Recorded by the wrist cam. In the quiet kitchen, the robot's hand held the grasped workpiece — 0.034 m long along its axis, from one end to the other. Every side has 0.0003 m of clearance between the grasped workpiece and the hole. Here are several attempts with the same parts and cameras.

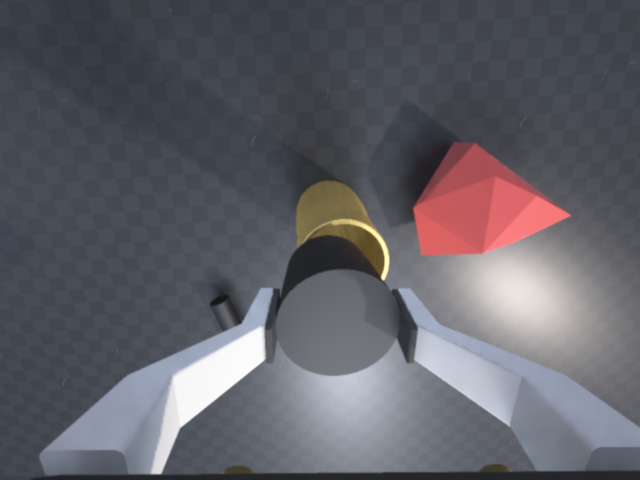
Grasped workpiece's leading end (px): (327, 273)
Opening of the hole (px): (343, 264)
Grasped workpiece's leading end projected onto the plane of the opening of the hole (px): (325, 264)
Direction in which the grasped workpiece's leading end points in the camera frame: [-0.08, -0.35, 0.93]

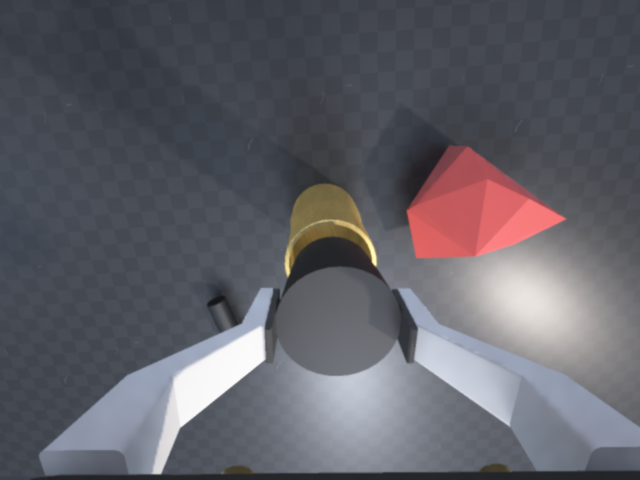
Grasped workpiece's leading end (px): (332, 274)
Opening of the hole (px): (330, 264)
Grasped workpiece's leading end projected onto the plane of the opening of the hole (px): (330, 264)
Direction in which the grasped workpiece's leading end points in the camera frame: [-0.02, -0.32, 0.95]

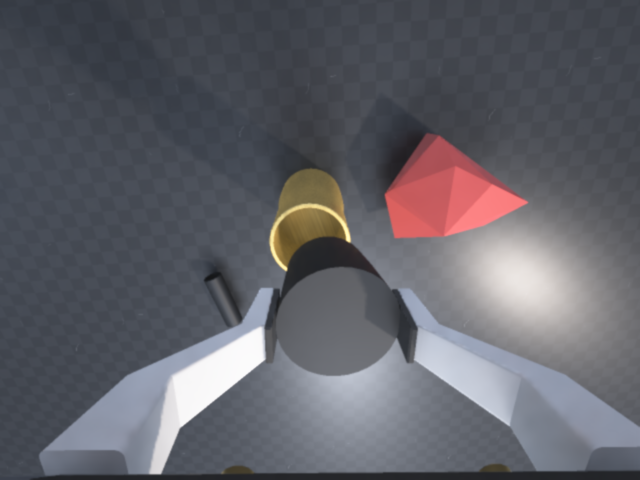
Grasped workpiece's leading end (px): (326, 274)
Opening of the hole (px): (310, 243)
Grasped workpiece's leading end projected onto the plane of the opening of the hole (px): (324, 243)
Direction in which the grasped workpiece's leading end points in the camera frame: [-0.08, -0.32, 0.94]

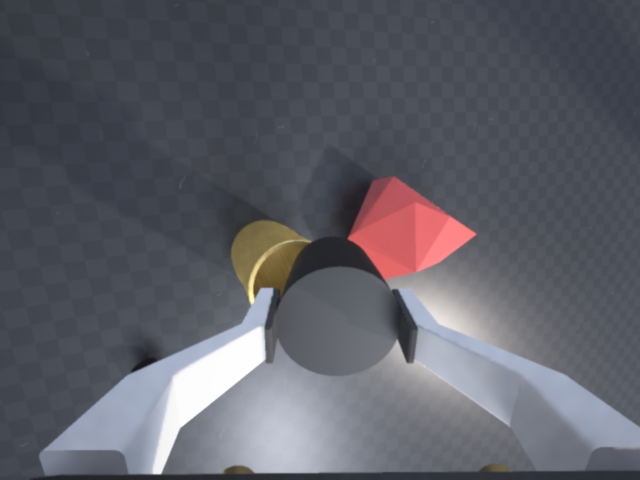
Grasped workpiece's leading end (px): (332, 274)
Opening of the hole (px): (296, 287)
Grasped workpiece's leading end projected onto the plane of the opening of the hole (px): (325, 270)
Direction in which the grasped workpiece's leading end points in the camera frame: [-0.02, -0.32, 0.95]

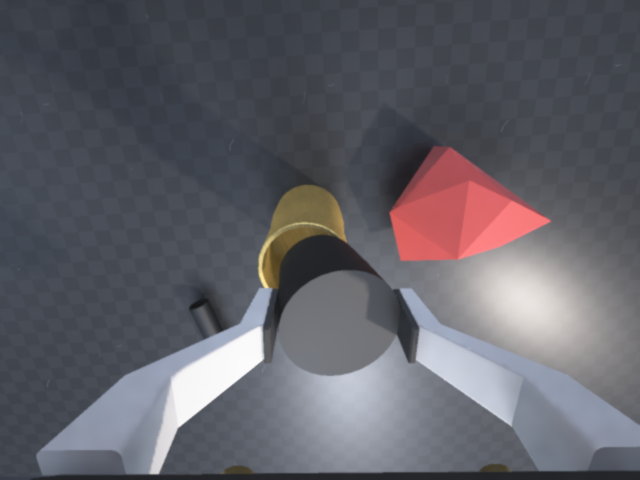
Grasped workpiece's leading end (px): (319, 272)
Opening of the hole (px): (305, 268)
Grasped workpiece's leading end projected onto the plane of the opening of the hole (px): (319, 265)
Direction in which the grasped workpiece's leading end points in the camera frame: [-0.18, -0.36, 0.91]

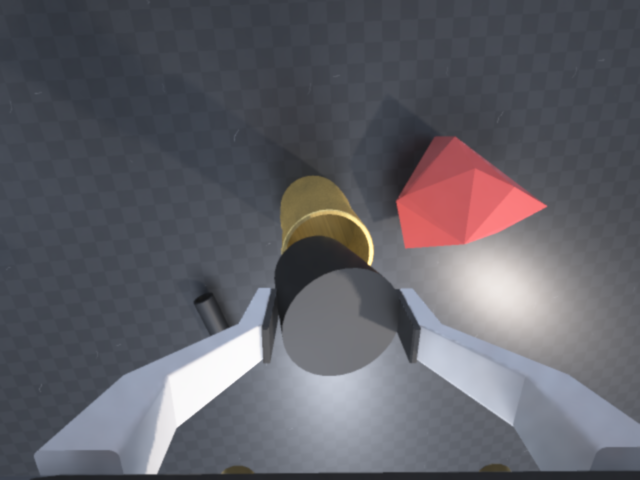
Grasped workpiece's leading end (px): (314, 273)
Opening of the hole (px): (328, 255)
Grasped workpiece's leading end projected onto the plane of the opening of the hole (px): (312, 262)
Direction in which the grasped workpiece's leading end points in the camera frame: [-0.26, -0.34, 0.90]
